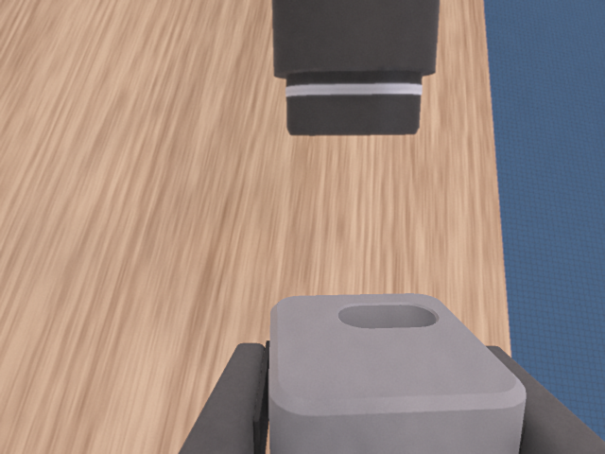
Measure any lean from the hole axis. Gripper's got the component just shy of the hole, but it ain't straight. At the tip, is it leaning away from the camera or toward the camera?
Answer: Away
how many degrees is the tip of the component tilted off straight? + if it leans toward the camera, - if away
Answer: -1.6°
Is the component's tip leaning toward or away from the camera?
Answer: It's leaning away from the camera.
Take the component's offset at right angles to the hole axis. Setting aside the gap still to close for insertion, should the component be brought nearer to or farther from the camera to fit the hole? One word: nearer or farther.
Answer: farther
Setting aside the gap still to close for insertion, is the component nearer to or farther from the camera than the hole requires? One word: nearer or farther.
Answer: nearer
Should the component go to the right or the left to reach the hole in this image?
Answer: The right
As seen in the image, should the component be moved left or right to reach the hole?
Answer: Right
